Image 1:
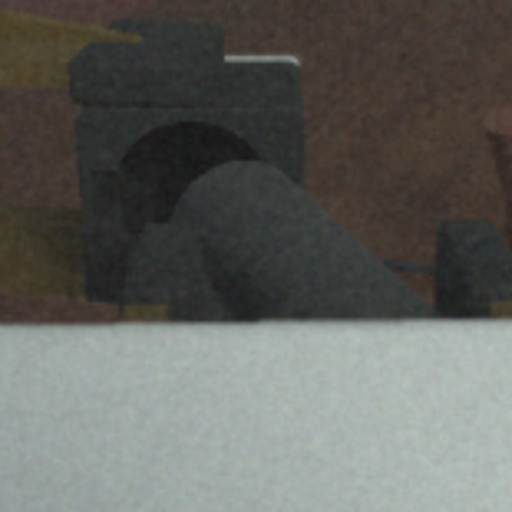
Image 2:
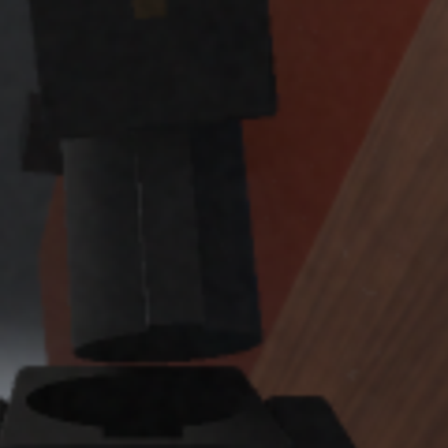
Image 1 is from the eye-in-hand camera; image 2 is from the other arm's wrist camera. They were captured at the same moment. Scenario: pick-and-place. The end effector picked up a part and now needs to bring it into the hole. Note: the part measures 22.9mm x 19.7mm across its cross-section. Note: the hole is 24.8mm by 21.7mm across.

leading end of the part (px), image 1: (237, 228)
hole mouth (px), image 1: (192, 193)
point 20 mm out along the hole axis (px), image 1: (179, 266)
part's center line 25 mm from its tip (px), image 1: (310, 315)
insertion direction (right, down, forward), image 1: [-0.02, -0.29, 0.96]
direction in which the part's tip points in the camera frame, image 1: [-0.38, -0.23, 0.90]
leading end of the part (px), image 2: (167, 348)
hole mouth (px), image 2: (136, 398)
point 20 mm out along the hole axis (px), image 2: (136, 194)
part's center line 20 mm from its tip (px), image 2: (153, 166)
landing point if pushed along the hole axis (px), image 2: (167, 383)
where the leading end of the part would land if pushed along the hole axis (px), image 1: (238, 215)

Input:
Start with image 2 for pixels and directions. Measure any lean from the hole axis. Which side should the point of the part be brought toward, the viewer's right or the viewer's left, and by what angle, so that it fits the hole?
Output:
The viewer's left, 4°

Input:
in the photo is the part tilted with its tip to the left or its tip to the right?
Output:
right

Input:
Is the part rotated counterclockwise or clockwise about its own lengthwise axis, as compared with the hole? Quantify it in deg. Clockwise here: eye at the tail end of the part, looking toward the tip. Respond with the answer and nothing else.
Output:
0 degrees

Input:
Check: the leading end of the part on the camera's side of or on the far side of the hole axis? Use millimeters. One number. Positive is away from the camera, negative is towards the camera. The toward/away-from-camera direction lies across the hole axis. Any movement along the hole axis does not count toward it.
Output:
6.5

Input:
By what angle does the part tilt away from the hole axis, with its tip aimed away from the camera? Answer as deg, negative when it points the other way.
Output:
-21

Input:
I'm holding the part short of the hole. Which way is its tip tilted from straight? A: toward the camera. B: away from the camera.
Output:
A

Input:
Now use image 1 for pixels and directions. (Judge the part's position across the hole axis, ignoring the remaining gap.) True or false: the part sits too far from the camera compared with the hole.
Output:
True

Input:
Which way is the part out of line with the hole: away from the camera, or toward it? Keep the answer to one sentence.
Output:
It is out of line away from the camera.
